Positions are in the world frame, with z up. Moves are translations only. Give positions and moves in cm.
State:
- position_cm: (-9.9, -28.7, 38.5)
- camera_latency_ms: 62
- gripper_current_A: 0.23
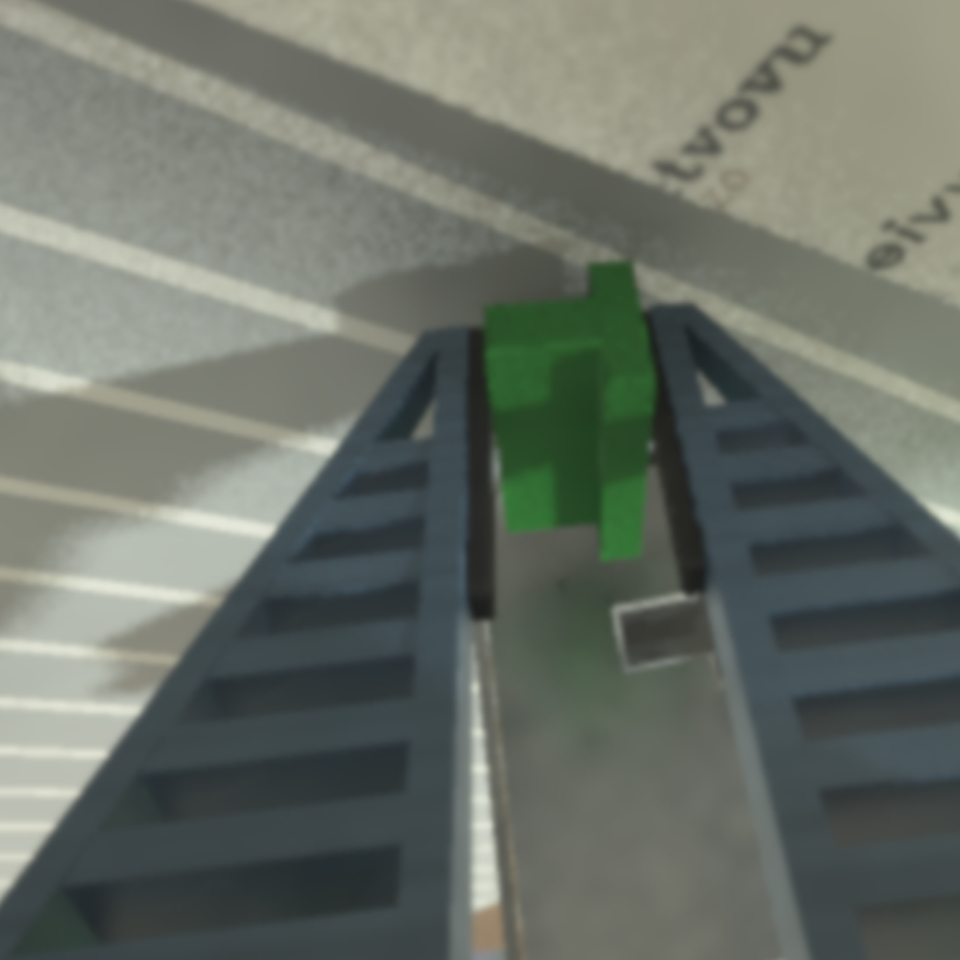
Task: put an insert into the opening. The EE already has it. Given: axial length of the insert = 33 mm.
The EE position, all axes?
(-9.9, -28.7, 38.5)

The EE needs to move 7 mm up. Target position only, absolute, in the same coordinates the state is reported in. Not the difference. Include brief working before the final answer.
Now at (-9.9, -28.7, 38.5)
Move by (0.0, 0.0, 0.7)
x: -9.9 + 0.0 = -9.9
y: -28.7 + 0.0 = -28.7
z: 38.5 + 0.7 = 39.2
Final answer: (-9.9, -28.7, 39.2)
